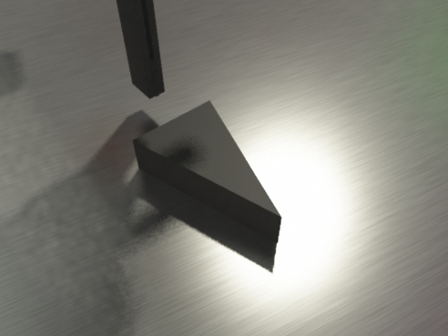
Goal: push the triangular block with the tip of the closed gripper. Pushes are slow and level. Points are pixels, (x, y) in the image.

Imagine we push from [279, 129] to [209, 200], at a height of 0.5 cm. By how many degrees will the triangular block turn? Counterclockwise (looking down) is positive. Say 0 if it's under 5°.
-35
